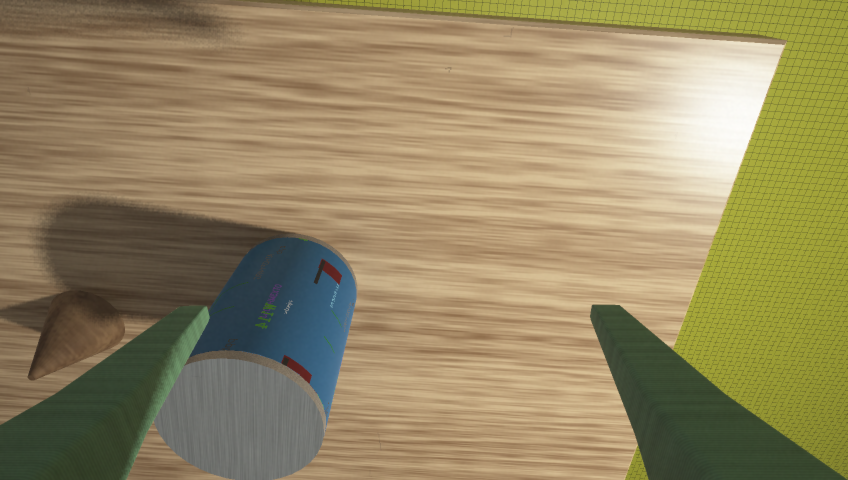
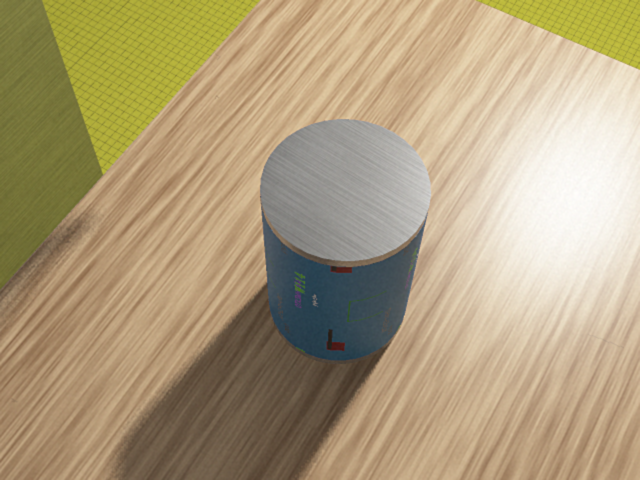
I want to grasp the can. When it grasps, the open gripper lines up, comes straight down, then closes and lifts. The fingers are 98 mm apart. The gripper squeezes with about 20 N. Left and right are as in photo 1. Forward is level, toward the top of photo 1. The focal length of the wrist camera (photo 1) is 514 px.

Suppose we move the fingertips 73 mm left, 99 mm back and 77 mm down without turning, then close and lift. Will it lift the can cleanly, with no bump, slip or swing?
Yes
